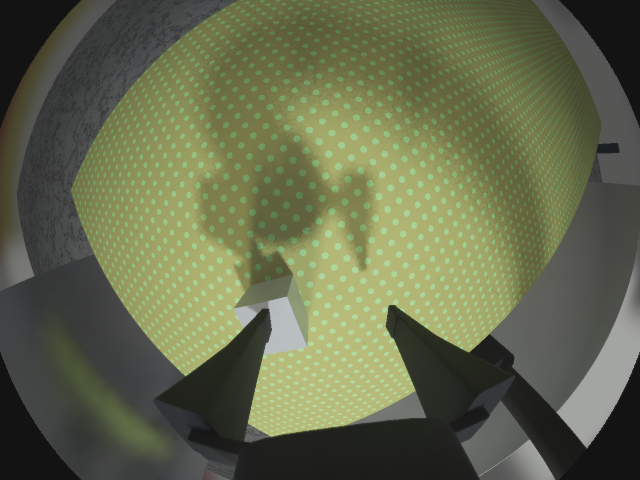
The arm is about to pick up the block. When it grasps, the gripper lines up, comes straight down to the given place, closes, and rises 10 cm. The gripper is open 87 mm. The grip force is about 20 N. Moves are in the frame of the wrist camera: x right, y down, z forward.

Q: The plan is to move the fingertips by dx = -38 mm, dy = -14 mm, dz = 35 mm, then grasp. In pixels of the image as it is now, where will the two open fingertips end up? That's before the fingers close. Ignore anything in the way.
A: (238, 288) and (333, 289)

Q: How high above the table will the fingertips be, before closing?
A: 22 mm

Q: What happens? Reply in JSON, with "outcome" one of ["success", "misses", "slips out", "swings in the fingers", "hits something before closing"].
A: {"outcome": "success"}
